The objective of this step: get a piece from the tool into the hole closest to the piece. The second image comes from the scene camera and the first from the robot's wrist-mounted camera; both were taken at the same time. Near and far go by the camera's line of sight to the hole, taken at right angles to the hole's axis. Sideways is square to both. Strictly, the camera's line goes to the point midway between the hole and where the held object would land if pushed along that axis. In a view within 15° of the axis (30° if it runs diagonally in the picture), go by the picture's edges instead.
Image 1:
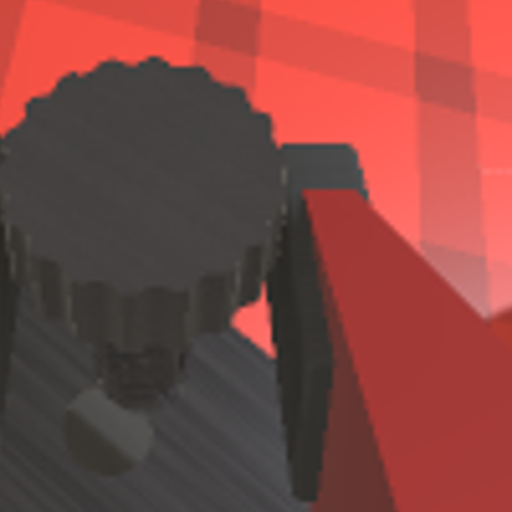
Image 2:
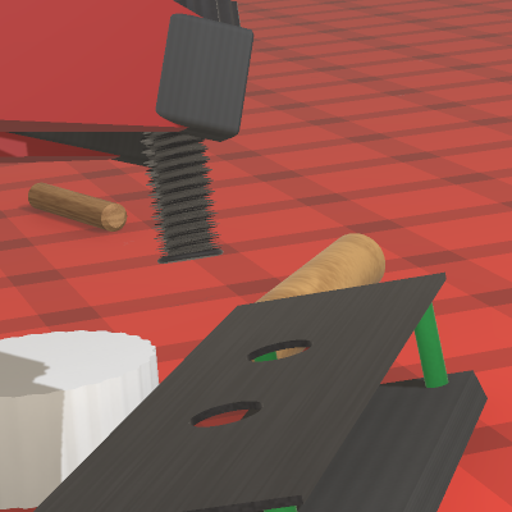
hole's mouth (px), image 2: [226, 413]
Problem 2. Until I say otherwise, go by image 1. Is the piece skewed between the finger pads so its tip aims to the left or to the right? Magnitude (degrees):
0.0°
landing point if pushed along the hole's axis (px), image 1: [109, 432]
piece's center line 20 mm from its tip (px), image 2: [174, 145]
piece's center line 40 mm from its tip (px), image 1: [142, 187]
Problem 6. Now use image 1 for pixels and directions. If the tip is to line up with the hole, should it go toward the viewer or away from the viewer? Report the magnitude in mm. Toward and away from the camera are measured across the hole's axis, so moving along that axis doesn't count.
away, 0.3 mm
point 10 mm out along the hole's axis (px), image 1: [118, 409]
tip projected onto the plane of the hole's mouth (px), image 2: [224, 414]
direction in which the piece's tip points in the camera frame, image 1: [0.00, 0.63, 0.78]
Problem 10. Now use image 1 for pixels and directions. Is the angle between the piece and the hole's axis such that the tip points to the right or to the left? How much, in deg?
right, 12.4°
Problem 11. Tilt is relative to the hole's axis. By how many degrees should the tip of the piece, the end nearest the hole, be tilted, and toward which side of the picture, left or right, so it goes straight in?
12.4° to the left
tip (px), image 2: [190, 259]
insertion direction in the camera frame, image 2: [0.20, 0.97, 0.10]
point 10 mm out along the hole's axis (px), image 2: [214, 359]
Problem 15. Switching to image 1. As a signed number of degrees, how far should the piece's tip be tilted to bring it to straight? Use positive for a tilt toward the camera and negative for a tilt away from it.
-2.9°
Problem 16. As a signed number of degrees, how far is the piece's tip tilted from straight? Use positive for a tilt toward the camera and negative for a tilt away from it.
+2.9°
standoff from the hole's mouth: 28.3 mm
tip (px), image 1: [142, 370]
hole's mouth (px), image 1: [108, 429]
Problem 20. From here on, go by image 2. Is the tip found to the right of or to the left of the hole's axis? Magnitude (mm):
left, 0.3 mm
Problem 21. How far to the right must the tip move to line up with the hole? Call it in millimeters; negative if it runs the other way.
0.3
